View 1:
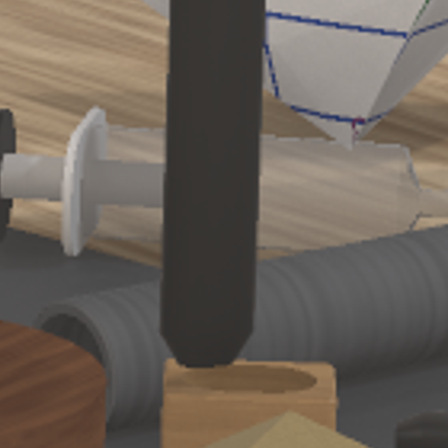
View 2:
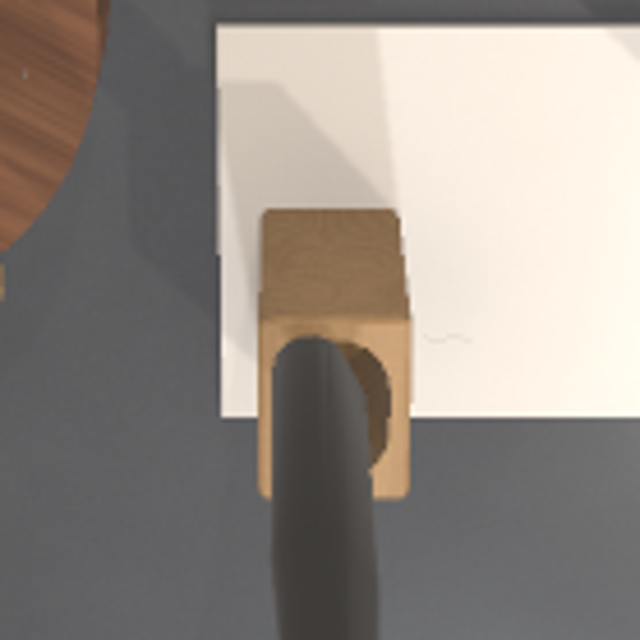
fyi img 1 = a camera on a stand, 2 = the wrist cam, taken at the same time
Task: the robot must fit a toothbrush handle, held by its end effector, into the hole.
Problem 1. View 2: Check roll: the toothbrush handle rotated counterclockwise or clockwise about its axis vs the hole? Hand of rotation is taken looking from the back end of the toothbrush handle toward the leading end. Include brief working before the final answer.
Across its leading end, its midline runs from (300, 382) to (338, 362)
Matched to the hole, that would run from (297, 372) to (341, 372)
So it's rolled about 29° counterclockwise
Final answer: counterclockwise
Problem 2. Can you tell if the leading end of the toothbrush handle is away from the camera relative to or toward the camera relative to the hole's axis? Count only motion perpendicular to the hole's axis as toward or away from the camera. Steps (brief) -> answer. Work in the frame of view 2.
View 2: leading end at (319, 372), hole at (334, 411)
View 1: leading end at (205, 362), hole at (249, 378)
Let g be the gap along the axis, d the offset away from view 2's camera, and s the offset to the right in view 2
s ≈ -1.5 mm
In view 2 it looks -4.2 mm out along the axis: 0.39 g + 0.92 d + 0.01 s = -4.2
In view 1 it looks 1.8 mm out along the axis: 0.96 g + 0.02 d + 0.27 s = 1.8
Solving: g = 2.4 mm, d = -5.6 mm
Final answer: toward
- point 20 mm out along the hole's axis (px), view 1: (255, 220)
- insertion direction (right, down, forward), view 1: [-0.03, 0.99, 0.13]
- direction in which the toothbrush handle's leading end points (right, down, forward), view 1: [-0.03, 0.99, 0.13]
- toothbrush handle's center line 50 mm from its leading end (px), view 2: (325, 583)
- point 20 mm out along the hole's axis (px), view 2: (337, 488)
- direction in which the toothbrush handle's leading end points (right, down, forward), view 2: [0.00, -0.49, 0.87]
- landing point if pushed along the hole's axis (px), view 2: (319, 364)
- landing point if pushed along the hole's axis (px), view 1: (205, 380)
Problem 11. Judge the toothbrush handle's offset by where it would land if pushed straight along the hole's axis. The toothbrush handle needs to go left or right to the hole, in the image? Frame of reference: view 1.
Right
